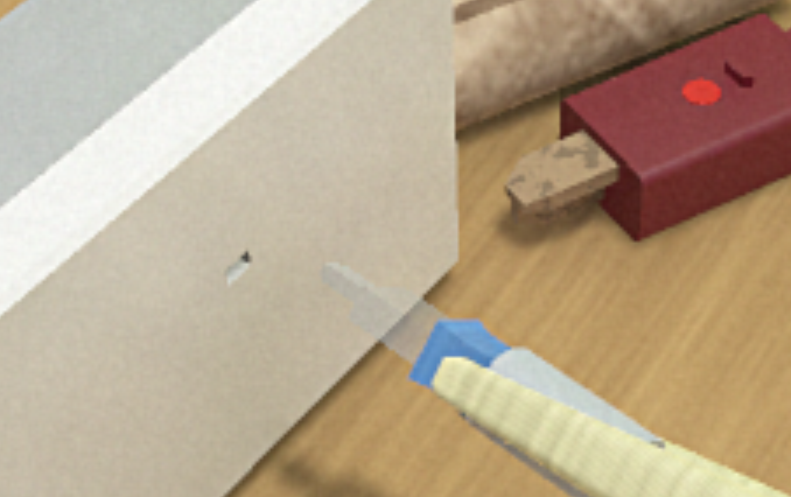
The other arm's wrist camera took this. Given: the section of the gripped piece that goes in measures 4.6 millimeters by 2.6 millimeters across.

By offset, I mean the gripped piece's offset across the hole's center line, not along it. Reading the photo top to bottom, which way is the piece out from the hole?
Toward the top

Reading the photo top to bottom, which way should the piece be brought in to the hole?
Toward the bottom

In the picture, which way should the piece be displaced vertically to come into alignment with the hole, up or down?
Down

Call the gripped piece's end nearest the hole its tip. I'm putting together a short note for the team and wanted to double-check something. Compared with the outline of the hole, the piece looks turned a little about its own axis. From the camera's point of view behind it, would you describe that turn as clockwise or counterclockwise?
Clockwise

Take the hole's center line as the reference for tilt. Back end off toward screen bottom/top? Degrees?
Toward screen bottom, 6°

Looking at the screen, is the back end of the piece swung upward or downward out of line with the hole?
downward

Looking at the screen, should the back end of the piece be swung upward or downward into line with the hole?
upward

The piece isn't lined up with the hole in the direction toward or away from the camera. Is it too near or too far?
Too far

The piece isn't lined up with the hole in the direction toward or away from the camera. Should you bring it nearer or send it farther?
Nearer
